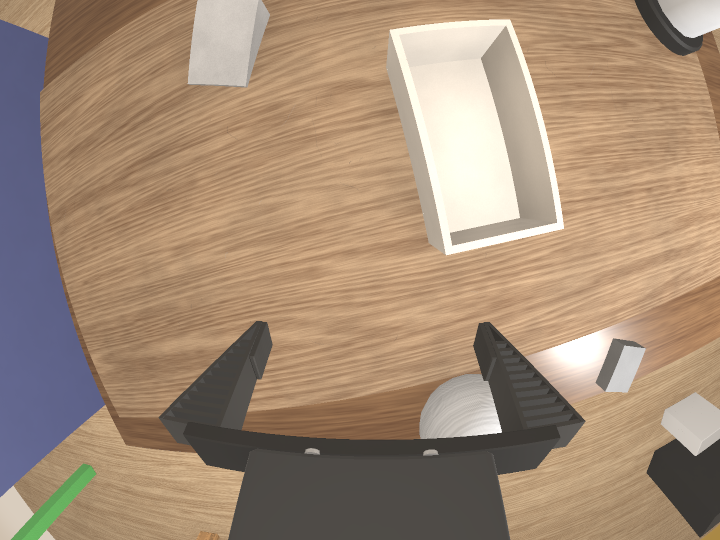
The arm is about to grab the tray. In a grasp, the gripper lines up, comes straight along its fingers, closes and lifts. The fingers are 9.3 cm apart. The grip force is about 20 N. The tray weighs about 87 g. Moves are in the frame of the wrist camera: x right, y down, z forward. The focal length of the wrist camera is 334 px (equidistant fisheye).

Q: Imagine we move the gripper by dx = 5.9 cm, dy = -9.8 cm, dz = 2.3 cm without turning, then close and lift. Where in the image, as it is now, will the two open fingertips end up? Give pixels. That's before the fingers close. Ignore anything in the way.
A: [393, 139] and [549, 151]

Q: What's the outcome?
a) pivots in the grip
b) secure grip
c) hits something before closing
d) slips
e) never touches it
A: b

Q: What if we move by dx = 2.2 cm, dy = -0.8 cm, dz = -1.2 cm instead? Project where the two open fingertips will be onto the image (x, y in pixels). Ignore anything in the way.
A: [314, 320] and [531, 318]

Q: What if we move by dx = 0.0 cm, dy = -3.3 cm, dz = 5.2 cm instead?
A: [292, 263] and [446, 264]
